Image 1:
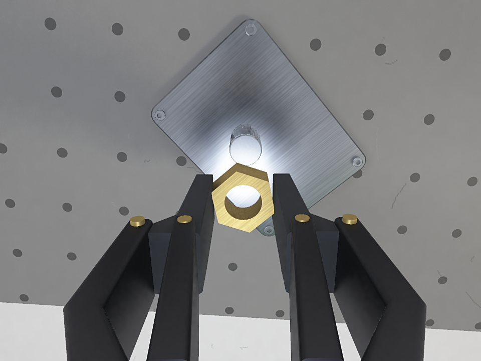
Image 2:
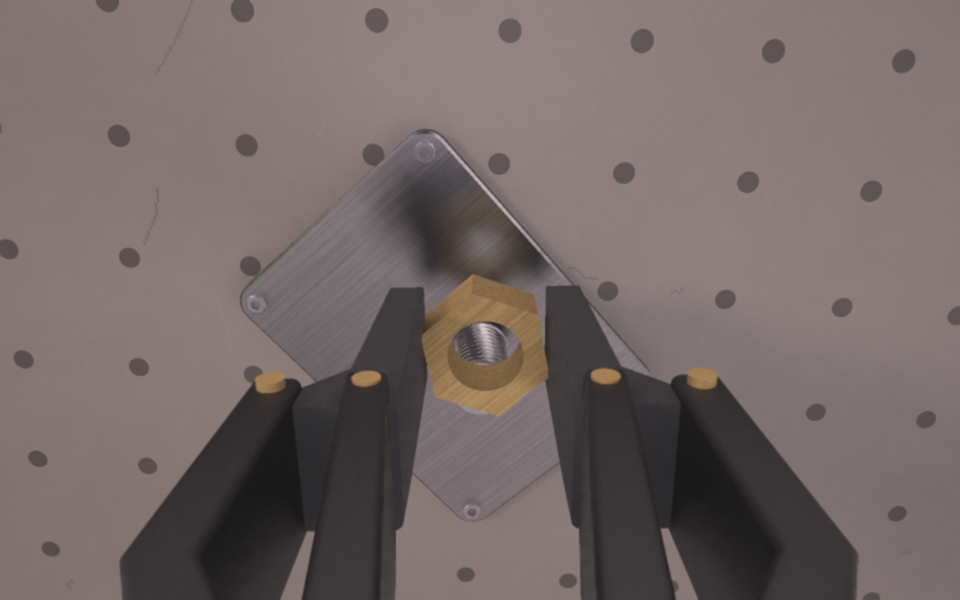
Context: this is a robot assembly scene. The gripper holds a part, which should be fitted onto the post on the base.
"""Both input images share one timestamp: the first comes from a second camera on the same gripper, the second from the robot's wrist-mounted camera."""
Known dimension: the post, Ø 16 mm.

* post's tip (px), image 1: [245, 150]
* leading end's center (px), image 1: [243, 191]
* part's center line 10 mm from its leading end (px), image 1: [243, 199]
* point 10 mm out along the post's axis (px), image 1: [245, 156]
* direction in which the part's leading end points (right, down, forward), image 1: [0.00, -0.34, 0.94]
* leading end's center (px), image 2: [485, 333]
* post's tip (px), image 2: [480, 389]
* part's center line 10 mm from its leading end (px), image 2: [485, 350]
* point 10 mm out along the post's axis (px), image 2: [480, 407]
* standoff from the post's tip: 7.1 mm
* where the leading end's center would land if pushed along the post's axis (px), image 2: [485, 321]
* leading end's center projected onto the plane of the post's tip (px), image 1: [242, 186]
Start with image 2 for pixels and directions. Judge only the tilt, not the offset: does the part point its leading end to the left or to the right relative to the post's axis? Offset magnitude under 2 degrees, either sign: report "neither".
neither
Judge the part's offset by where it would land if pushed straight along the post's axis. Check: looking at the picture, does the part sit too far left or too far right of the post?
Too far right
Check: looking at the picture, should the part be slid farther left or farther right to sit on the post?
Farther left
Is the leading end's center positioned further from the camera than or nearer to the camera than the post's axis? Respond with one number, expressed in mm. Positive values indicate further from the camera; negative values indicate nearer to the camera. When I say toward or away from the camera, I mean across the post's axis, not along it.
-18.0
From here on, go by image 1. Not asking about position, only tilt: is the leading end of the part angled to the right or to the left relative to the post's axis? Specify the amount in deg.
0 degrees
